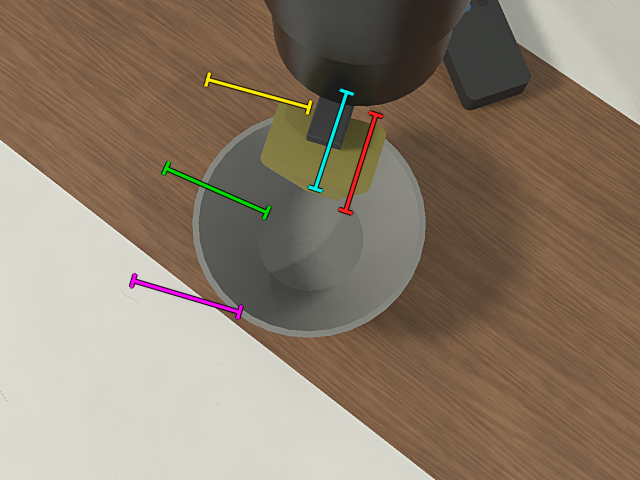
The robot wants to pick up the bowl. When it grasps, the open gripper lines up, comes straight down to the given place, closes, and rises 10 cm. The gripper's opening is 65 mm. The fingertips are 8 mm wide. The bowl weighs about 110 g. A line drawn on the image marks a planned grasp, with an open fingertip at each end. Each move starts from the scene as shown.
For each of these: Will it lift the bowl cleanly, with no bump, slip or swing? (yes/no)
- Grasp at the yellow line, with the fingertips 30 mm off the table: no
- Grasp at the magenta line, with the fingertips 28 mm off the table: no
